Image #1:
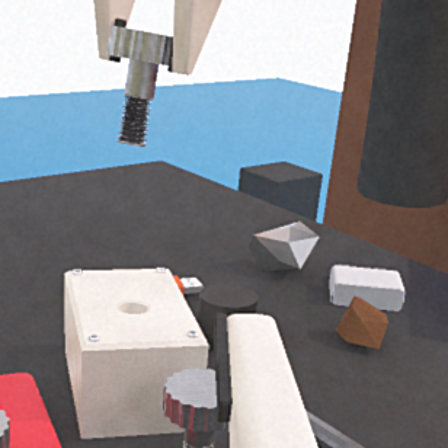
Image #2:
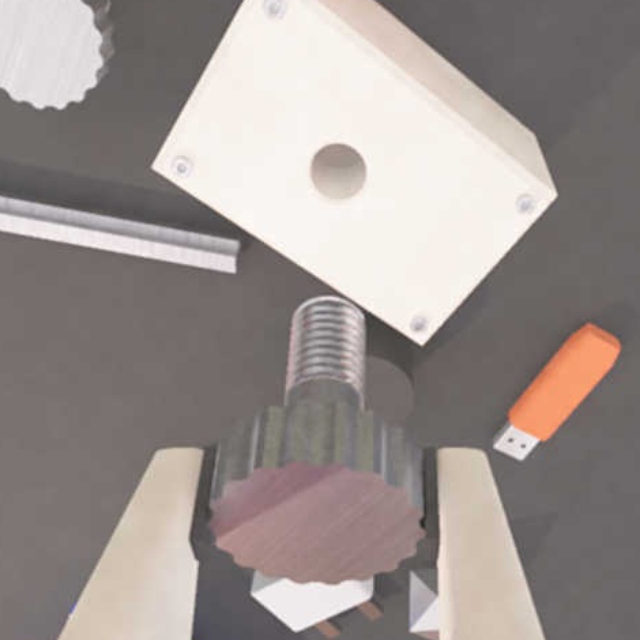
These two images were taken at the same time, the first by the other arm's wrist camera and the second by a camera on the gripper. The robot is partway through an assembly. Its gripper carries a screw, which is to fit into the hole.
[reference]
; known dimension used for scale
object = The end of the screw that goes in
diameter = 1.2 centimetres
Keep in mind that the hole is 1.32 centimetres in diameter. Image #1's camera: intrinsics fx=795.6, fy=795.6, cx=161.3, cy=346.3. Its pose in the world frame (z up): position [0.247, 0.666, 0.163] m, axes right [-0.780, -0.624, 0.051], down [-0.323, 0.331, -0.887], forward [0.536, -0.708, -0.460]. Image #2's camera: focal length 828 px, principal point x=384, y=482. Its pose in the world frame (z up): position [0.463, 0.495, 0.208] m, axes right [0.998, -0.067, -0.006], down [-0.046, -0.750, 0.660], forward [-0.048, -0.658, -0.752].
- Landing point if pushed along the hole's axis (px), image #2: x=346, y=162
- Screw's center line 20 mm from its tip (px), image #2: x=323, y=413
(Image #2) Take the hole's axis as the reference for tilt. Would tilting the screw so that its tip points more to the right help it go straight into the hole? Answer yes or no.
yes
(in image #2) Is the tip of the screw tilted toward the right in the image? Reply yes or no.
no
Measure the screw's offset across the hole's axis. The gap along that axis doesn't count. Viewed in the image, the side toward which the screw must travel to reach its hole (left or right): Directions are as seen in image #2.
Left
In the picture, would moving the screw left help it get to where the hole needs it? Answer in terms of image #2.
Yes
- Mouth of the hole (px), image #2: x=338, y=173
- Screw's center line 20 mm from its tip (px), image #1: x=139, y=91
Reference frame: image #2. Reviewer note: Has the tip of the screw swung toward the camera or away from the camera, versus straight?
The tip has swung 11° toward the camera.
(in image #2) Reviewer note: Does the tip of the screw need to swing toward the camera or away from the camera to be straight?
The tip needs to swing 11° away from the camera.
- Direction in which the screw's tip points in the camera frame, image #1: [-0.17, 0.93, 0.32]
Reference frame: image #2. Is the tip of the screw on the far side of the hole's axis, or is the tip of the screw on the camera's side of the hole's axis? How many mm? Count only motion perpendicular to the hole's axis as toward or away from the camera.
2.8 mm to the camera's side
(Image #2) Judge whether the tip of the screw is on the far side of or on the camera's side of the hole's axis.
Camera's side
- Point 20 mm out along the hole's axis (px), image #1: x=135, y=263
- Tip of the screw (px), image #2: x=329, y=322
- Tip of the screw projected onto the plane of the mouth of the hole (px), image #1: x=125, y=307
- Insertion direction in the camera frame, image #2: [0.01, -0.66, 0.75]
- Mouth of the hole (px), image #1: x=133, y=306
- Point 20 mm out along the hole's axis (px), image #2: x=333, y=209
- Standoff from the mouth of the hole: 70.1 mm
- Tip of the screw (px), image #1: x=131, y=144
